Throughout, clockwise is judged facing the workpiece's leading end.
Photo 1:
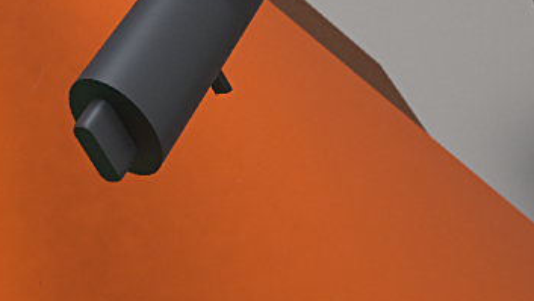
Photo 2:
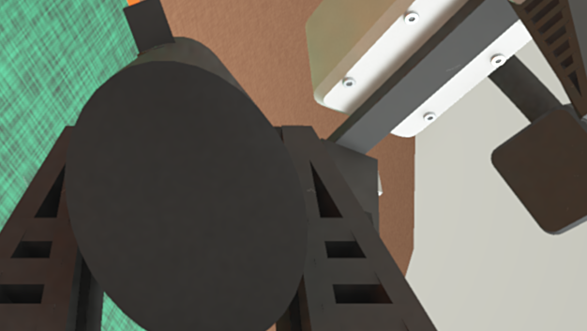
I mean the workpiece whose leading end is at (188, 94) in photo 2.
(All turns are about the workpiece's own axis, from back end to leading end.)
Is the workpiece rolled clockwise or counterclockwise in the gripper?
clockwise
